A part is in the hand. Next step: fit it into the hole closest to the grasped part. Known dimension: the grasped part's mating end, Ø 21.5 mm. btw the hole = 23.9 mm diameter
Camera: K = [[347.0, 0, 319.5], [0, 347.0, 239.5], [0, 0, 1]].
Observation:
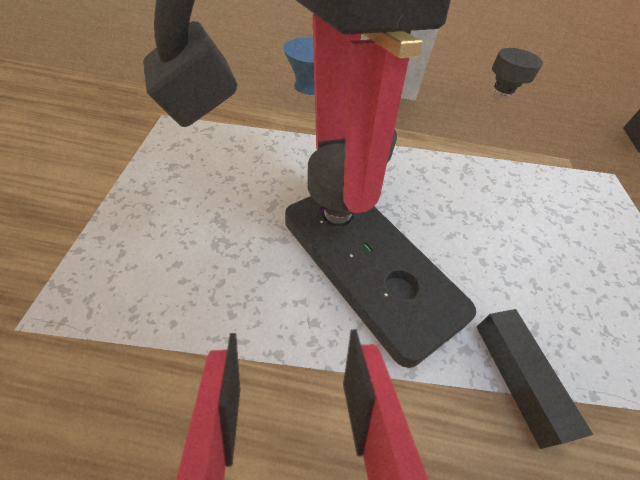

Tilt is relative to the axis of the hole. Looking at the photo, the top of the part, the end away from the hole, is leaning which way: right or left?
left
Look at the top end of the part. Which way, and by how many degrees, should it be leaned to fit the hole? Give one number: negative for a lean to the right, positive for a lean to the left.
-2°
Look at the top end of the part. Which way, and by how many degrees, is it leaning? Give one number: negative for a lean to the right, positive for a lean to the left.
+2°
